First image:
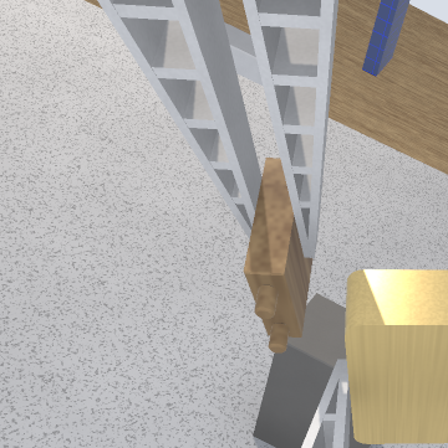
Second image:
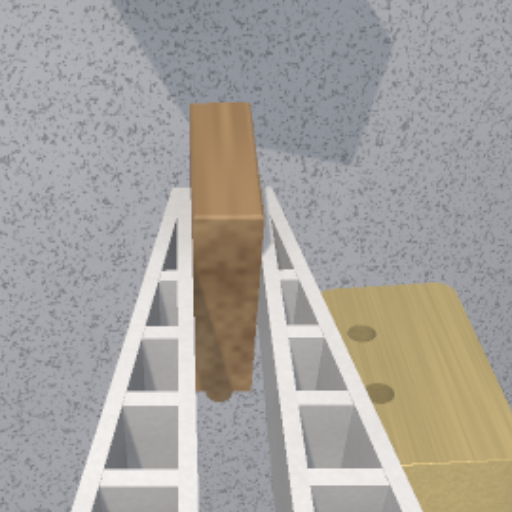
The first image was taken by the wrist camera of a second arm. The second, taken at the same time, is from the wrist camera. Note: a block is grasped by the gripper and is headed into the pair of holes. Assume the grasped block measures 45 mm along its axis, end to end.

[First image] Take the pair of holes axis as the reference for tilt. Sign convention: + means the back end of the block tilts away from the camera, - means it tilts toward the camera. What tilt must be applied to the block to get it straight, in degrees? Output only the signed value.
+9
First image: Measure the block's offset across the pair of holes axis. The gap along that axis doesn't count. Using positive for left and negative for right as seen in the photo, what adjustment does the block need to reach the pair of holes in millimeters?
-28 mm
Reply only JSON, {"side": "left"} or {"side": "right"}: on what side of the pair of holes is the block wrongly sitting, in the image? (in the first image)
{"side": "left"}
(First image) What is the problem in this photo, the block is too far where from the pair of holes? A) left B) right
A
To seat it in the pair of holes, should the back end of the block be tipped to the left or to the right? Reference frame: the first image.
left
